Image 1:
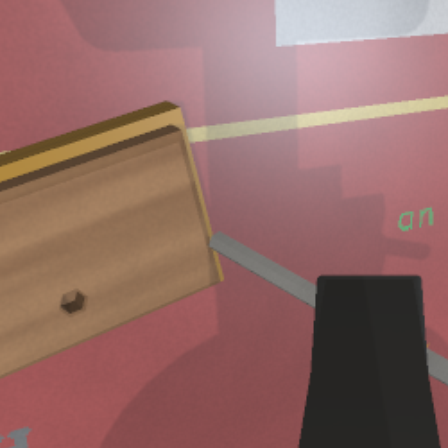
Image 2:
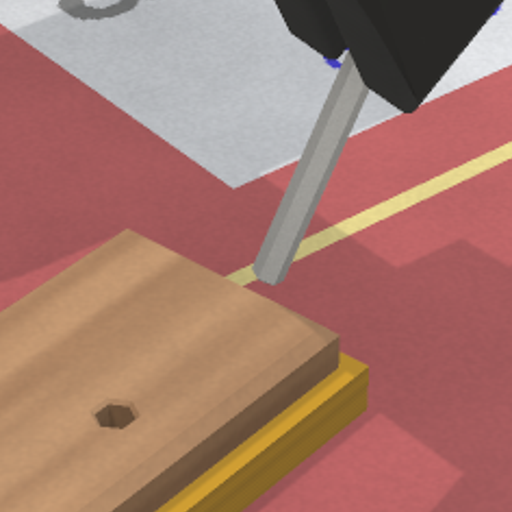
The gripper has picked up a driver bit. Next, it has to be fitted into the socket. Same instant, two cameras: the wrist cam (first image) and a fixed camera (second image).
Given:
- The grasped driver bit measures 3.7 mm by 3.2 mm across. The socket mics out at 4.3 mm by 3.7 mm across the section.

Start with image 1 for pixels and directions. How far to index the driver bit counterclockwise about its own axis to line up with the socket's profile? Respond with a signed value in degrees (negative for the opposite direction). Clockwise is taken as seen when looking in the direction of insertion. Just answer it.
-2
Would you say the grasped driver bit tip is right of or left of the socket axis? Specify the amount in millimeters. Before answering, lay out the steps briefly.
Tip at (215, 240), socket at (73, 303)
Gap along the axis ≈ 1.6 mm
Pushed straight in, it lands at (211, 237)
Its miss has a component of 145.4 px right
Scale that way ≈ 5.6 px/mm
Offset = 145.4 / 5.6 = 26.0 mm
So: right, 26.0 mm
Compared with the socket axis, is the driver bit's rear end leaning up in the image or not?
no
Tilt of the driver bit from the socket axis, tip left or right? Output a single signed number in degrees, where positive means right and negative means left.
-17
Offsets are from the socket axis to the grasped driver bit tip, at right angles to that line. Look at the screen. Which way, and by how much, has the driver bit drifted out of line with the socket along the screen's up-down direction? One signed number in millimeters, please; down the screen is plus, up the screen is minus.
-6.1 mm
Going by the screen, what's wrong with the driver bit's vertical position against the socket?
It's high
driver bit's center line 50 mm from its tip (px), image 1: (441, 369)
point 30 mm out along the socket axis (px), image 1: (138, 379)
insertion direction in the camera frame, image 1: [-0.57, -0.33, 0.76]
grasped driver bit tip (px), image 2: (266, 276)
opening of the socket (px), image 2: (114, 413)
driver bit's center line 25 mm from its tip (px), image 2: (352, 85)
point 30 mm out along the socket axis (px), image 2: (106, 167)
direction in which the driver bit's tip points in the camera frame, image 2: [-0.38, 0.76, 0.53]
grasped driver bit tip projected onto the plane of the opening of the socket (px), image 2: (266, 288)
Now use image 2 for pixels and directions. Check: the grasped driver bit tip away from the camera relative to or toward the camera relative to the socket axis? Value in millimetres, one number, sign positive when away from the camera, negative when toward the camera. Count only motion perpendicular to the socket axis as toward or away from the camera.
21.2
